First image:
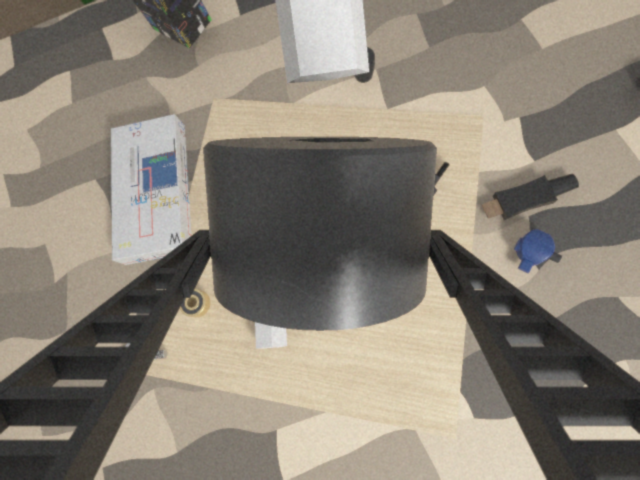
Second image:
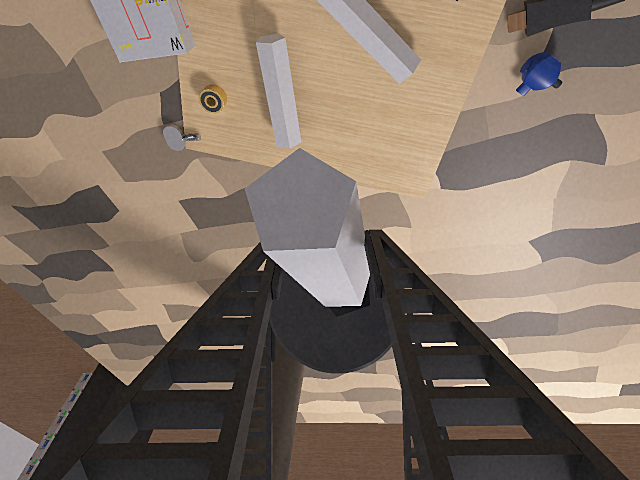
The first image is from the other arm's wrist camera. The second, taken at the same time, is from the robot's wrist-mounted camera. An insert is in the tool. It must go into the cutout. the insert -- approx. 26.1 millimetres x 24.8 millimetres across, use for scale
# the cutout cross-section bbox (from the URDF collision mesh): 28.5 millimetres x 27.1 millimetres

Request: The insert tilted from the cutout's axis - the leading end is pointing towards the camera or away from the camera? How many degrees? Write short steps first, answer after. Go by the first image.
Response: If it were straight, the insert would be seen about 95° from end-on
It's seen about 95° from end-on
Its back end leans 95 - 95 = 0°
So: 0°

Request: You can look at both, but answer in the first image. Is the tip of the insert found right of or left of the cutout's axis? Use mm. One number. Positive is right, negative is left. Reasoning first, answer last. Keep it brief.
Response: Leading end at [328, 76], cutout at [333, 140]
Gap along the axis ≈ 19.1 mm
Pushed straight in, it lands at [327, 140]
Its miss has a component of 5.9 px left
Scale that way ≈ 3.13 px/mm
Offset = 5.9 / 3.13 = 1.9 mm
So: -1.9

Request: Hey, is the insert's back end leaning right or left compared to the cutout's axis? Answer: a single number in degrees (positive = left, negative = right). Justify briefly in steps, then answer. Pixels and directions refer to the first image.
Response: Leading end at [328, 76]
10 mm back along its center line: [324, 41]
If it were straight, that would be at [328, 40]
The difference has a component of 4.3 px left
At about 3.33 px/mm, that's 4.3 / 3.33 = 1.3 mm
Its back end leans asin(1.3 / 10) = 7° that way, so its leading end points right
So: 7

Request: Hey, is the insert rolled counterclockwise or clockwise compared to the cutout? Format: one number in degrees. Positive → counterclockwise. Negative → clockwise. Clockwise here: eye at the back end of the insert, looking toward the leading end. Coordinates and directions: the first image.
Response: -18
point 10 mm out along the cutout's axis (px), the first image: [334, 107]
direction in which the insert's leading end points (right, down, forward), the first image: [0.13, 0.95, 0.27]
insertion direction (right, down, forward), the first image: [0.00, 0.96, 0.28]
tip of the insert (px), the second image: [342, 281]
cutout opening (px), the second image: [345, 288]
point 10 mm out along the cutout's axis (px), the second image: [345, 284]
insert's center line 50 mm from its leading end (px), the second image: [328, 256]
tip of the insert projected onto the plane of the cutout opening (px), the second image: [341, 288]

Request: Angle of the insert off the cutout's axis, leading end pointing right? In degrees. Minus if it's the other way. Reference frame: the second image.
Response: 7

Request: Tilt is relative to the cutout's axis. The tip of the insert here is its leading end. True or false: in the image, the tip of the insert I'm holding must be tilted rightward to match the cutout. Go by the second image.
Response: False
